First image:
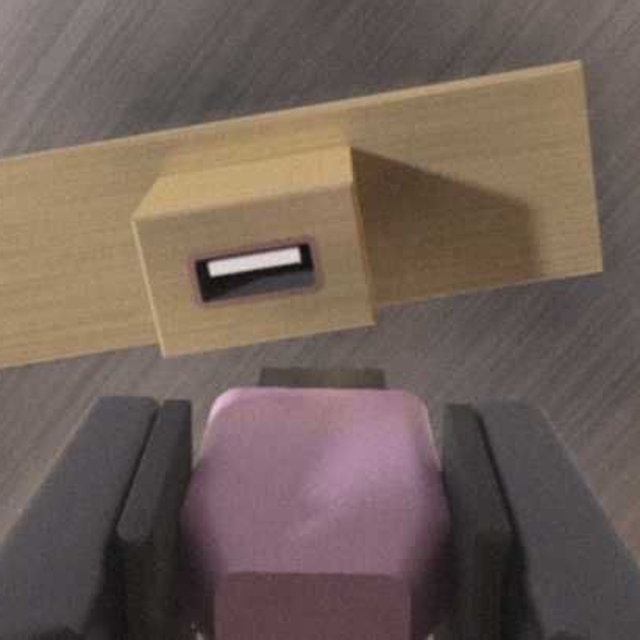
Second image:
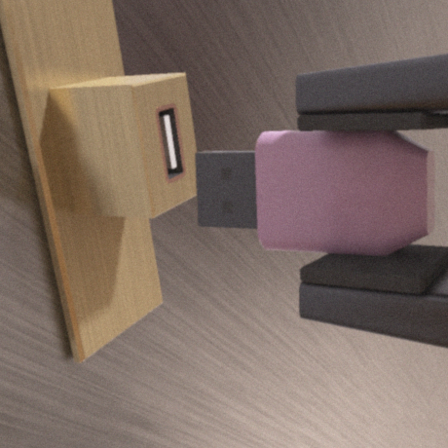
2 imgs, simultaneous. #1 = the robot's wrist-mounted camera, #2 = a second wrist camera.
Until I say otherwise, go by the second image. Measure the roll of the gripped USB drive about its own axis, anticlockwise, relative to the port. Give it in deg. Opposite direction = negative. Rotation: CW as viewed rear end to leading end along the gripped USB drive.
-11

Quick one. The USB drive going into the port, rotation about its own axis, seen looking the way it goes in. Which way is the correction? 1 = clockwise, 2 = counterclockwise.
2

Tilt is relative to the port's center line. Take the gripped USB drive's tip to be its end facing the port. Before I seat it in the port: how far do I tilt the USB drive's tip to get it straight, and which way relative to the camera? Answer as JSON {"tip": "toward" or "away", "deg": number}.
{"tip": "away", "deg": 3}

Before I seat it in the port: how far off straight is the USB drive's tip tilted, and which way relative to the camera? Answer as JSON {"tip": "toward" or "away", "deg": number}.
{"tip": "toward", "deg": 3}

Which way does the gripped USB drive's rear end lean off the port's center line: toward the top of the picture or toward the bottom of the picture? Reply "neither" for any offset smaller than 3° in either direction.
neither

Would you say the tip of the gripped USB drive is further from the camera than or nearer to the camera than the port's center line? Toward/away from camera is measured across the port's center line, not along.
nearer

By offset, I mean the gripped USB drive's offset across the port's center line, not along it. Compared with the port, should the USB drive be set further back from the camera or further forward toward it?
Further back

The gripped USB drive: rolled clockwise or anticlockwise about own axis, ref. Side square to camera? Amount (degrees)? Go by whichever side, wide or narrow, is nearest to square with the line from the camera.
anticlockwise, 6°

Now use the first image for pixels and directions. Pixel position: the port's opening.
[255, 272]

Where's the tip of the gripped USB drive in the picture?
[321, 389]

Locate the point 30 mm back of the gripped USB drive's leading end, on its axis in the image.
[314, 558]

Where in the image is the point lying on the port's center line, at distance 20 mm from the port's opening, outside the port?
[239, 347]

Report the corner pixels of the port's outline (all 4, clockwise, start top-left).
[193, 260], [309, 241], [317, 285], [202, 303]

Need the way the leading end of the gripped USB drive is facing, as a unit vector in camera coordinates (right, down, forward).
[0.01, -0.21, 0.98]

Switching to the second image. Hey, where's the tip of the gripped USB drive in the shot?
[202, 188]

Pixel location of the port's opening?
[171, 143]

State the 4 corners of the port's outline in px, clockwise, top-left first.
[157, 111], [173, 107], [183, 172], [168, 179]

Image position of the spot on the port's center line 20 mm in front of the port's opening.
[269, 143]

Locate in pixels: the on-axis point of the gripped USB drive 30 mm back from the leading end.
[381, 191]

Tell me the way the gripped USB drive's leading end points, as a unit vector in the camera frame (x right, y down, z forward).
[-0.93, -0.02, 0.36]

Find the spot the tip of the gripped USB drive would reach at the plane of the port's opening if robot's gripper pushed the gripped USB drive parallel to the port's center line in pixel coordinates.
[145, 186]

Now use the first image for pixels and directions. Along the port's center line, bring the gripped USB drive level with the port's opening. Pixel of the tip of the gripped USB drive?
[322, 342]
